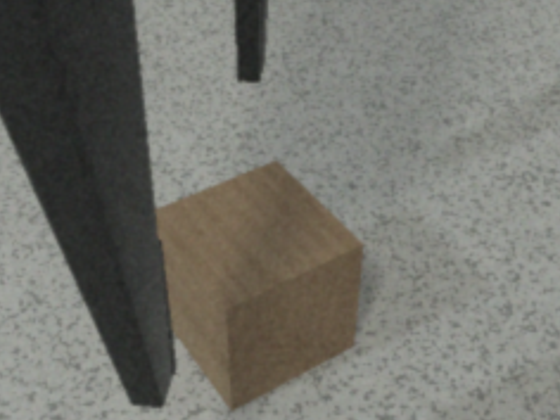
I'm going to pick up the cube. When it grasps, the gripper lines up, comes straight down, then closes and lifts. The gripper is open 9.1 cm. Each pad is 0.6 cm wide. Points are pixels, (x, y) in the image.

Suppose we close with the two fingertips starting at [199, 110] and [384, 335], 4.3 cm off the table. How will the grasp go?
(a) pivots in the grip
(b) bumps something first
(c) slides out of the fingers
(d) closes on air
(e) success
d
